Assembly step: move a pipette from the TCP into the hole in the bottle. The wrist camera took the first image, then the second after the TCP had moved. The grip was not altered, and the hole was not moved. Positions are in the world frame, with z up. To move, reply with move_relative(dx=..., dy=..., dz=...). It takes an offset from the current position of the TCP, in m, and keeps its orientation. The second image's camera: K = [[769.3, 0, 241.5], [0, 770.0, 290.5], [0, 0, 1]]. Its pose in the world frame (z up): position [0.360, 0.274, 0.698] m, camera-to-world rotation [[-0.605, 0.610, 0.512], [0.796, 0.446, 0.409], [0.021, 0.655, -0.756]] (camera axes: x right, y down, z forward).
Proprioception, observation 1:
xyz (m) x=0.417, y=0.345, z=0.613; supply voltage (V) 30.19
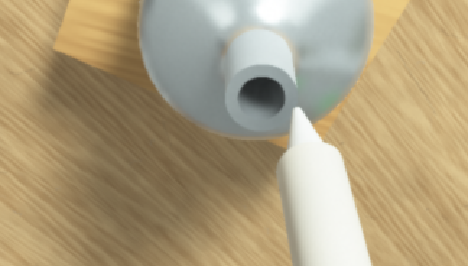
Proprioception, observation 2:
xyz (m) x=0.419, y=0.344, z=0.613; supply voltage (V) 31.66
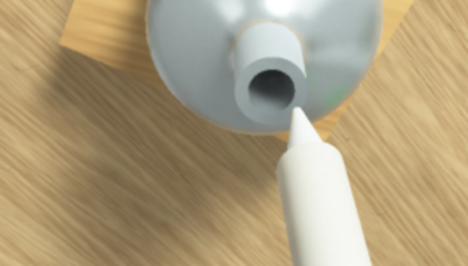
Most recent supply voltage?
31.66 V

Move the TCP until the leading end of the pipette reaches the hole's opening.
move_relative(dx=0.005, dy=-0.002, dz=-0.014)

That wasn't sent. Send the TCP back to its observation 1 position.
move_relative(dx=-0.002, dy=0.001, dz=0.000)

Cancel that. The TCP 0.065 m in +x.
move_relative(dx=0.065, dy=0.000, dz=0.000)
